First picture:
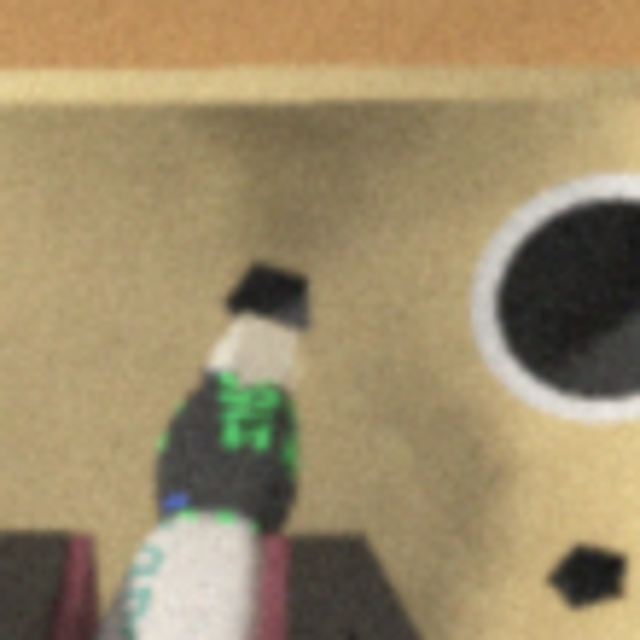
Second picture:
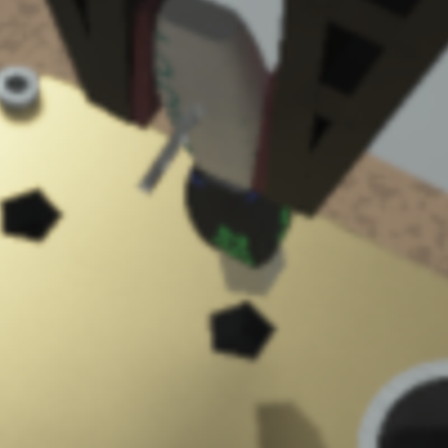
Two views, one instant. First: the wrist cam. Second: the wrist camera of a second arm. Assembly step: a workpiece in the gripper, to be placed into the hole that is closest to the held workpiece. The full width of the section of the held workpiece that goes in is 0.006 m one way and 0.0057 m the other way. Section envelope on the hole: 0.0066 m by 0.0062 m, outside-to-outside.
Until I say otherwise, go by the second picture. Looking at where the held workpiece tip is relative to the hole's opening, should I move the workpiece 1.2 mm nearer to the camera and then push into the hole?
Not yet. Tilt the workpiece's tail end 10° to the right and 5° further from the camera, pivoting on its tip. Then make that move, and guide it straight in.
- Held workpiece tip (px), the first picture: [261, 349]
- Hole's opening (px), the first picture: [270, 303]
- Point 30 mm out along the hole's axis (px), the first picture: [254, 541]
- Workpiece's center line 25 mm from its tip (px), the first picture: [190, 610]
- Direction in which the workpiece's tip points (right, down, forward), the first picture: [0.13, -0.56, 0.82]
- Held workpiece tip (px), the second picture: [252, 271]
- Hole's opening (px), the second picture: [240, 331]
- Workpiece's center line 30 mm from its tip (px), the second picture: [215, 88]
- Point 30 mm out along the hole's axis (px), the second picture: [272, 148]
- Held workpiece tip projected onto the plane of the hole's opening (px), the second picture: [243, 320]
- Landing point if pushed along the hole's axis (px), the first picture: [266, 288]
